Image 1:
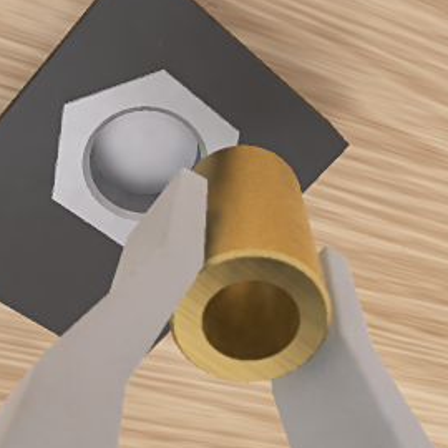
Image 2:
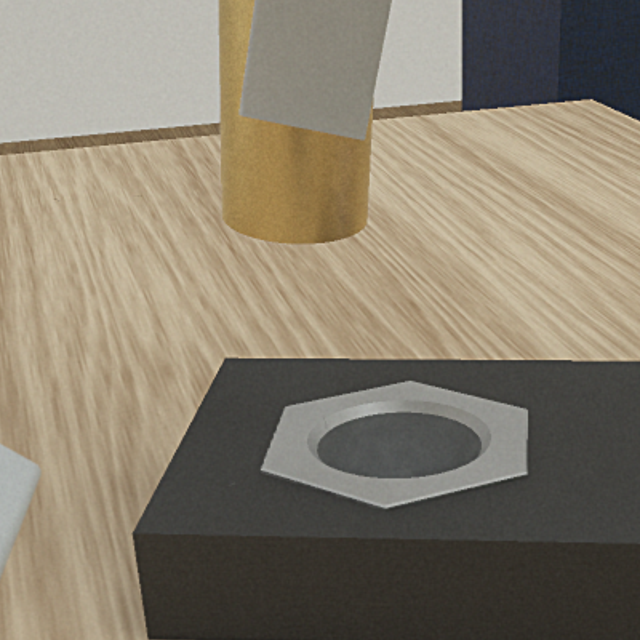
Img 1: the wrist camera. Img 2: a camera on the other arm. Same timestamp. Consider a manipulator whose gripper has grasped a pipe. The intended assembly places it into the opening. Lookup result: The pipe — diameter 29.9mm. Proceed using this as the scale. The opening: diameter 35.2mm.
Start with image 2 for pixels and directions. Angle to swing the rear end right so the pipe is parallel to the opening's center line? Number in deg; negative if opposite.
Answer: -5

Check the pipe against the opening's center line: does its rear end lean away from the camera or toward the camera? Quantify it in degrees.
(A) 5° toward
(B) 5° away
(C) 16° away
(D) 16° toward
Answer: A

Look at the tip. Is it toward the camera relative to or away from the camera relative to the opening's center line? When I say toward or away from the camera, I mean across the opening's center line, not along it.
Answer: Away

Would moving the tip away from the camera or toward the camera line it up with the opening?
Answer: Toward
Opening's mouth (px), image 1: [146, 166]
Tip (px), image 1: [242, 199]
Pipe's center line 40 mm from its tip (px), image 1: [248, 292]
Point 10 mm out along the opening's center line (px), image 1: [146, 178]
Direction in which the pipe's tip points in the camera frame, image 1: [-0.04, -0.40, 0.91]
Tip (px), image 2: [295, 216]
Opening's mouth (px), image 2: [399, 437]
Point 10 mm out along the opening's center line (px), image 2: [397, 393]
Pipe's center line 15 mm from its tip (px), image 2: [296, 142]
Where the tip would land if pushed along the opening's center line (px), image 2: [307, 412]
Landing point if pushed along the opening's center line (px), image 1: [220, 140]

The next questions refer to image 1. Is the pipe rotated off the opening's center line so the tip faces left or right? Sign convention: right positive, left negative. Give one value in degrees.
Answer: 7

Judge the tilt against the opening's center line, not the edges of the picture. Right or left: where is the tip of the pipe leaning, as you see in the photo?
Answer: right
